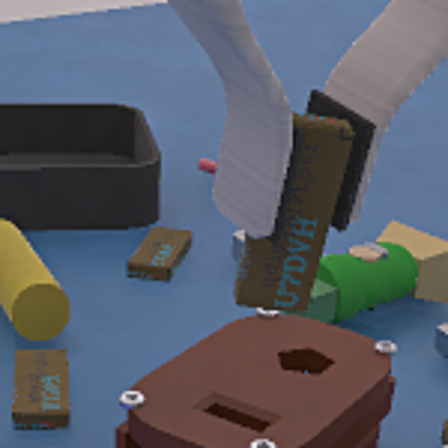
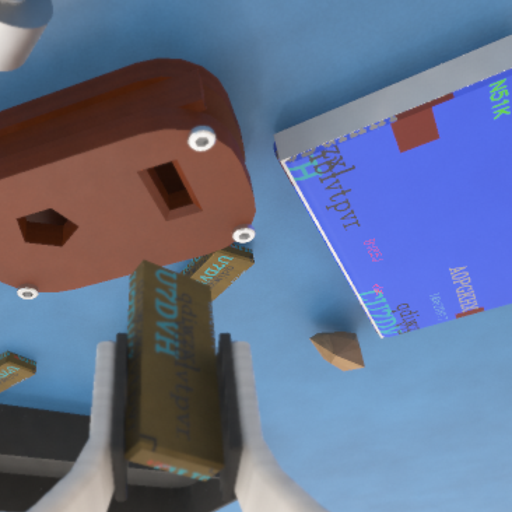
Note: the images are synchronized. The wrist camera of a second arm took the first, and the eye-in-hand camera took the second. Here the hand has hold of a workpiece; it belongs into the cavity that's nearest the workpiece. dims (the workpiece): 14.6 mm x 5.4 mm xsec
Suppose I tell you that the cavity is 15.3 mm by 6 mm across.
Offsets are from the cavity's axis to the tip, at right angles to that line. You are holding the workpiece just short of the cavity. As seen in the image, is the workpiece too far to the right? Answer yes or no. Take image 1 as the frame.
Yes
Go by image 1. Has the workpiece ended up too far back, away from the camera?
No
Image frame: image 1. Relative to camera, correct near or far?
Far
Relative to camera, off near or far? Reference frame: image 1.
Near
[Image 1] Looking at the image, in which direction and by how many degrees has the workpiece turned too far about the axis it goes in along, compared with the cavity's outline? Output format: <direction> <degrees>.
counterclockwise 39
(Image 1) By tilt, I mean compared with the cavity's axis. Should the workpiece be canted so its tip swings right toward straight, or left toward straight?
Right
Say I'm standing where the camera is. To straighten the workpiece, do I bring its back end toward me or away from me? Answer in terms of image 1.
Away
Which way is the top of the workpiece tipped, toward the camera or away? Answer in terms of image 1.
toward
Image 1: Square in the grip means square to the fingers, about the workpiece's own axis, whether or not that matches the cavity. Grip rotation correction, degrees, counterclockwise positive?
+30°
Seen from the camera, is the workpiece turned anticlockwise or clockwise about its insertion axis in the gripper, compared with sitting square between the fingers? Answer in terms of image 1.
Clockwise
